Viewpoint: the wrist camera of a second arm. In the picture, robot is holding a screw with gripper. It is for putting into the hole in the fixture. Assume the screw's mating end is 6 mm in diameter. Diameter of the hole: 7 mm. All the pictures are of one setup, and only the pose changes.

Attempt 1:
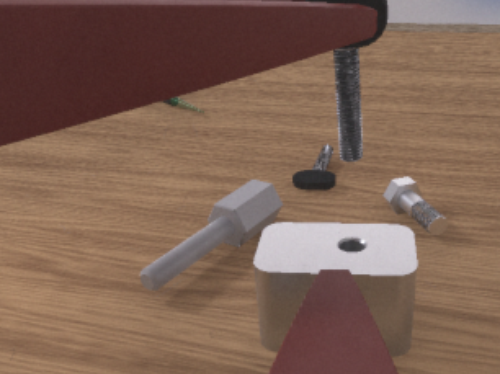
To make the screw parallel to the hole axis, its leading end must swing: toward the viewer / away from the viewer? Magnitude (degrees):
7 degrees toward
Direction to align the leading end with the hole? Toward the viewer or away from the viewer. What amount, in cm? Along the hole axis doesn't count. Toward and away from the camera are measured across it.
0.02 cm away
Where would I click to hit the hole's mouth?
(352, 244)
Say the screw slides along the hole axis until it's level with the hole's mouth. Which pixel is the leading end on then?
(350, 245)
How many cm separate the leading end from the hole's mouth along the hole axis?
2.59 cm

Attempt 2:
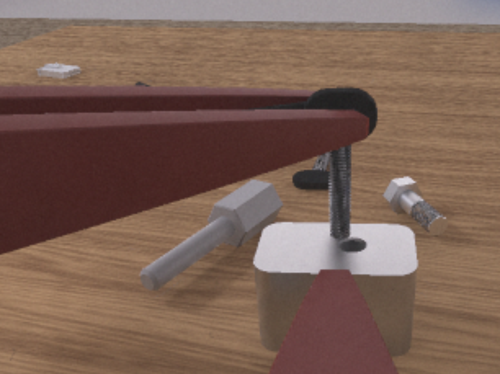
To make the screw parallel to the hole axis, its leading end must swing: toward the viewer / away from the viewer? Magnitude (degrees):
0 degrees
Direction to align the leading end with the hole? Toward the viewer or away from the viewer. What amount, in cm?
0.53 cm toward
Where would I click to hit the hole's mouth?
(352, 244)
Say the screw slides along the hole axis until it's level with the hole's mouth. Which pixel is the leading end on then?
(340, 235)
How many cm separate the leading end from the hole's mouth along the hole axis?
0.02 cm

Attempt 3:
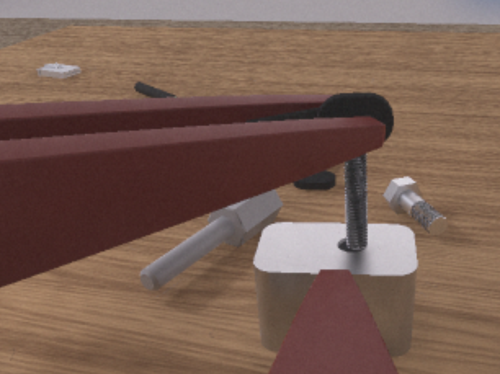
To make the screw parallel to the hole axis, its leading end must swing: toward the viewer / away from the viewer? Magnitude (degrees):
2 degrees away
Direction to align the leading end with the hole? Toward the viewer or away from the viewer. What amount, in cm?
0.09 cm away
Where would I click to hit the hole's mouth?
(352, 244)
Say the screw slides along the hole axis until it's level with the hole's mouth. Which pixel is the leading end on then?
(356, 246)
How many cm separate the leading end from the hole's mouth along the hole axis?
0.04 cm
